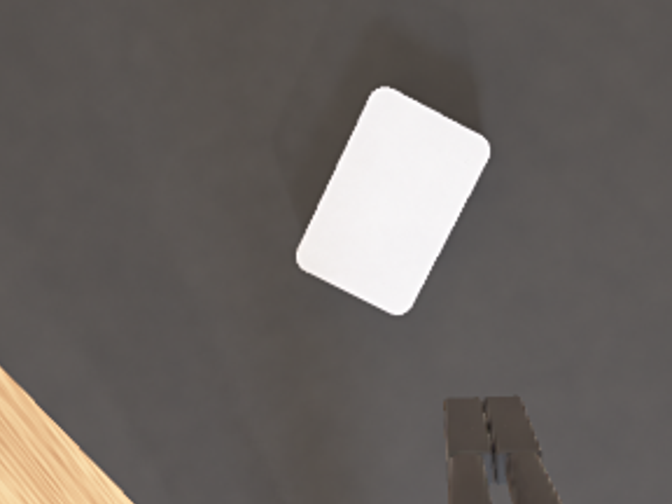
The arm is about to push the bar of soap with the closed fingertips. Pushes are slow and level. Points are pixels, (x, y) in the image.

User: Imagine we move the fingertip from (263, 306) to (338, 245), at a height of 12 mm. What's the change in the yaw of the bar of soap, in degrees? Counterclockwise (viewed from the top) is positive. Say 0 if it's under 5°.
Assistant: 0

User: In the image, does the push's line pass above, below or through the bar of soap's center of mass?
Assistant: Through it

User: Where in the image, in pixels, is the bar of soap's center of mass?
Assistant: (393, 203)

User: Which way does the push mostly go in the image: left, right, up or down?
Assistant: right
